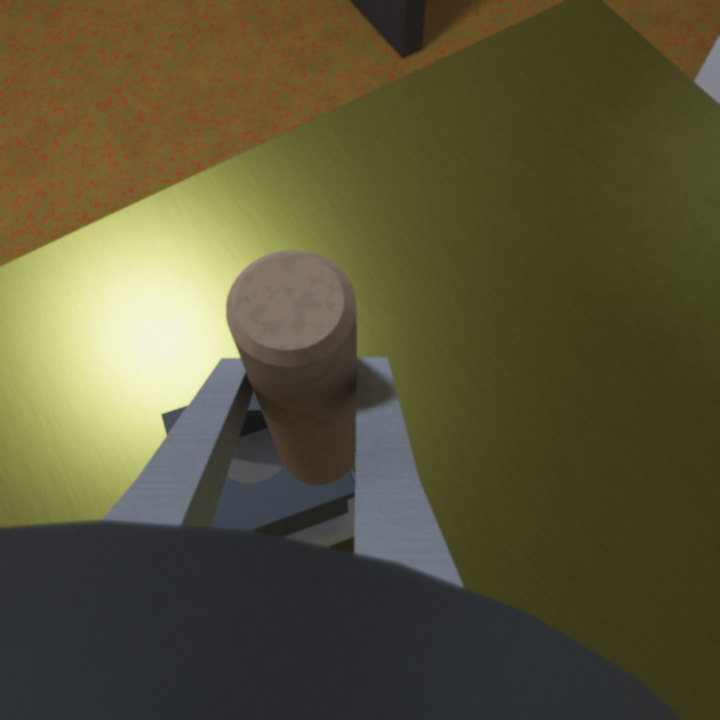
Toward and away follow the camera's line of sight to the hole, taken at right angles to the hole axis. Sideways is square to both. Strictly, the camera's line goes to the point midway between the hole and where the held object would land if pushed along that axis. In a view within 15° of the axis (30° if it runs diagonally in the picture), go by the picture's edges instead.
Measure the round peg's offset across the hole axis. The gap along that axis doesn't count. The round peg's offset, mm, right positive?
19.1 mm
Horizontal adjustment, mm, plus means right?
-19.1 mm
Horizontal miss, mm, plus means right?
19.1 mm
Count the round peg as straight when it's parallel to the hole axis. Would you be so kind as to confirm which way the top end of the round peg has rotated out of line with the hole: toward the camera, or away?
Toward
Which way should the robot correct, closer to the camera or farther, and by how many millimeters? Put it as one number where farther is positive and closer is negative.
+21.4 mm
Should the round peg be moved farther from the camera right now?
Yes
